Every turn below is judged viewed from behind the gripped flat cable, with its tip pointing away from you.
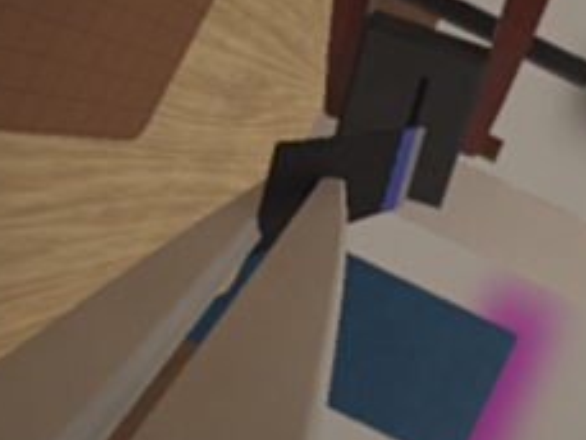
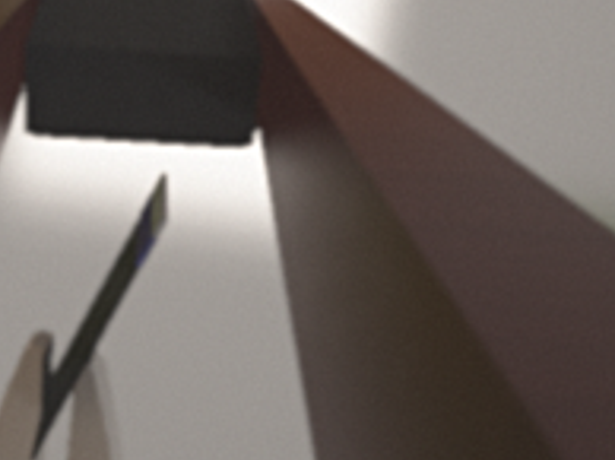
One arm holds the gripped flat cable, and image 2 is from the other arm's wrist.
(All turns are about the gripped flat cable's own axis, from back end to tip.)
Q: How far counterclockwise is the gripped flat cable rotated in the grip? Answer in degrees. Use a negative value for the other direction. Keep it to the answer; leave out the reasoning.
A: -18
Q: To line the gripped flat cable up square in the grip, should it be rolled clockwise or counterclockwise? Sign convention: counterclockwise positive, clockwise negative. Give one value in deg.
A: 18
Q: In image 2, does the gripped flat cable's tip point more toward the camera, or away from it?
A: Toward
